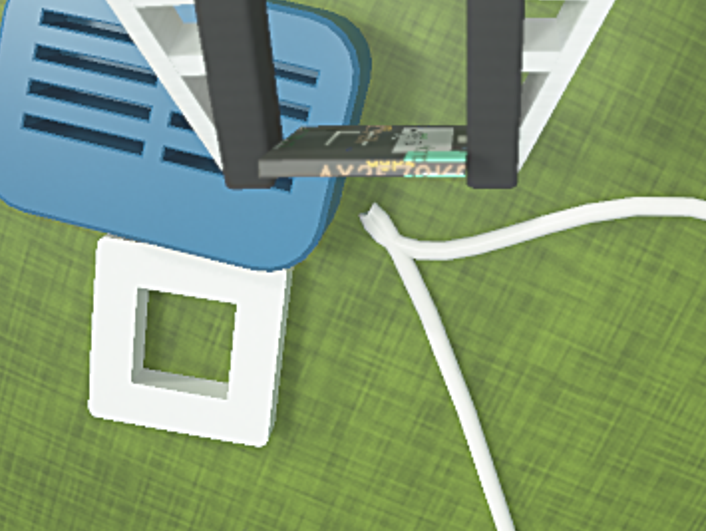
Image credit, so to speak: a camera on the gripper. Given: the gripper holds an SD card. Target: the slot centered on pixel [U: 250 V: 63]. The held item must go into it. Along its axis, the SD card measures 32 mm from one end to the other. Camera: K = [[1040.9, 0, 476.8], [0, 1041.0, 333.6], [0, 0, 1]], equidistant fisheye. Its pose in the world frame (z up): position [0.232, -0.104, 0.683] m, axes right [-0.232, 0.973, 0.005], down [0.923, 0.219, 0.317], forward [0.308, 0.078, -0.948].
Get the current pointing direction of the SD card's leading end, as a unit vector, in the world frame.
[0.00, 0.00, -1.00]
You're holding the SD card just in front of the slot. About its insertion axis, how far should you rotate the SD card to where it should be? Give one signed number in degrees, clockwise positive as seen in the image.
+15°
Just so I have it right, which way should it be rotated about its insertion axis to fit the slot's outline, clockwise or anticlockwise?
Clockwise
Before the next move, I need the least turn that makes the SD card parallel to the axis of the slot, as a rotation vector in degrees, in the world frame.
[0, 0, 0]
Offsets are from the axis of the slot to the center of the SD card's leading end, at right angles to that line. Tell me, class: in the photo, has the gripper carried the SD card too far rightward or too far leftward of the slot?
It has carried it too far rightward.
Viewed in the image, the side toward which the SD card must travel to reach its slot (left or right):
Left
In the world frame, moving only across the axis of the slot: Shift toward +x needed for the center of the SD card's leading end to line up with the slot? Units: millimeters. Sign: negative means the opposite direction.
-2
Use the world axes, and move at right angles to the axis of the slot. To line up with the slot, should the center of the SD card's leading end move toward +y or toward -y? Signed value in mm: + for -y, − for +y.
27
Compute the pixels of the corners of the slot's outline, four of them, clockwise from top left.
[187, 41], [318, 72], [314, 85], [184, 54]
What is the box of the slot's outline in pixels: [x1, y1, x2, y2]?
[184, 41, 318, 85]
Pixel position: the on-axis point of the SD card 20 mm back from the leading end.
[370, 152]
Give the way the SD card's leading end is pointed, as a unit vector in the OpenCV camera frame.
[0.00, -0.32, 0.95]
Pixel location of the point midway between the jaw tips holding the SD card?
[372, 165]
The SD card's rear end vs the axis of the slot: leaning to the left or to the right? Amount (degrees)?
0°
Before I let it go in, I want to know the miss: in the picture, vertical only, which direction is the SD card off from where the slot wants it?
Down
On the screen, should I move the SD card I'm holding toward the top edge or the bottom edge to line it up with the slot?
top
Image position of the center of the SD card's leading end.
[383, 132]
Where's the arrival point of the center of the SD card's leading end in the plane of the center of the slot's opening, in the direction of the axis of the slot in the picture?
[399, 108]
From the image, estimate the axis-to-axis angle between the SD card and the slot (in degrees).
0°
